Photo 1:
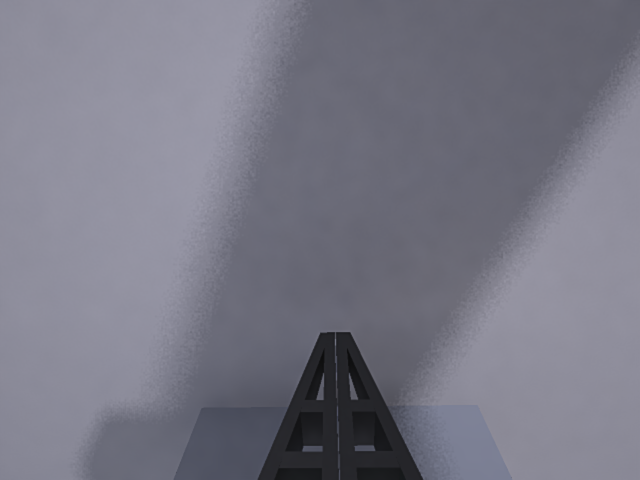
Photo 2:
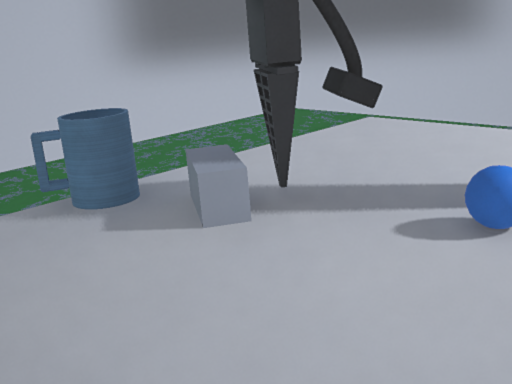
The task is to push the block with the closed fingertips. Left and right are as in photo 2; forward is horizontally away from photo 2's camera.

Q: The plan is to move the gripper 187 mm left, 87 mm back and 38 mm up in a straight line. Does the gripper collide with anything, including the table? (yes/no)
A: yes
